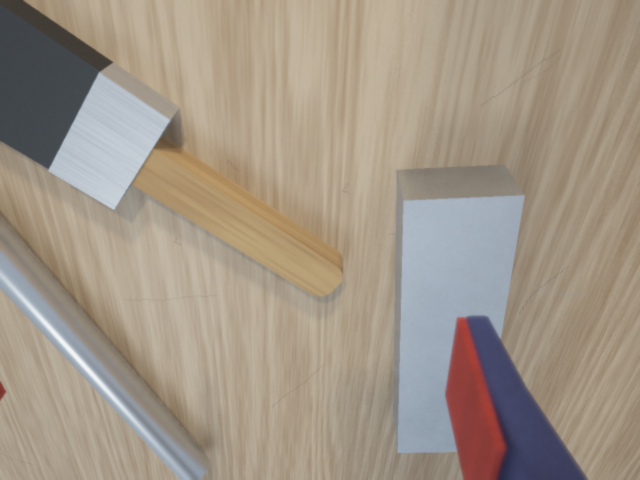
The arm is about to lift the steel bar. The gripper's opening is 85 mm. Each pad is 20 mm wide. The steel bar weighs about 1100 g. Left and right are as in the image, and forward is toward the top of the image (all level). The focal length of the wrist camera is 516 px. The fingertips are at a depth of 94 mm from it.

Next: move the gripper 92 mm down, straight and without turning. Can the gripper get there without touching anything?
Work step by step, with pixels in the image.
Path of the gripper's tip: (215, 356) to (270, 152)
Height above the table: 114 mm to 22 mm
Nothing is in the way.
Answer: Yes

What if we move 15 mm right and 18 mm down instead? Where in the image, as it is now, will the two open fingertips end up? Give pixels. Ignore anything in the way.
(103, 296) and (506, 296)
